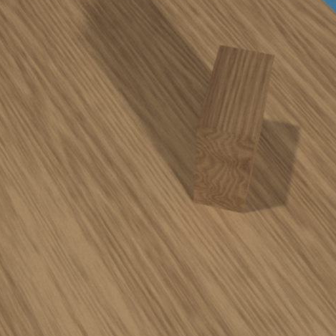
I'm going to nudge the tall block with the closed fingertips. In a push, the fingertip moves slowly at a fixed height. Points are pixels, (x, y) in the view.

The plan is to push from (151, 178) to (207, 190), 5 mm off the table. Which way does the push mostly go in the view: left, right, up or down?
right

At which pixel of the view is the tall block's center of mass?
(231, 132)

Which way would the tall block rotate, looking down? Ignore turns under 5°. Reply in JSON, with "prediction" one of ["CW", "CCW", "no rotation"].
{"prediction": "CCW"}
